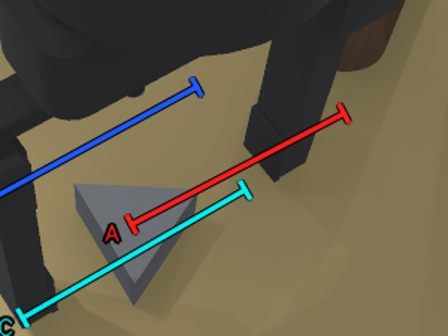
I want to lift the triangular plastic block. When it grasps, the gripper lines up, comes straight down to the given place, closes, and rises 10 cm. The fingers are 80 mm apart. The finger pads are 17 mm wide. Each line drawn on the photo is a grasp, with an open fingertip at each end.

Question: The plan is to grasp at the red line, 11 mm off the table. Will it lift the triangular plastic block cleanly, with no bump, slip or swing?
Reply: No.
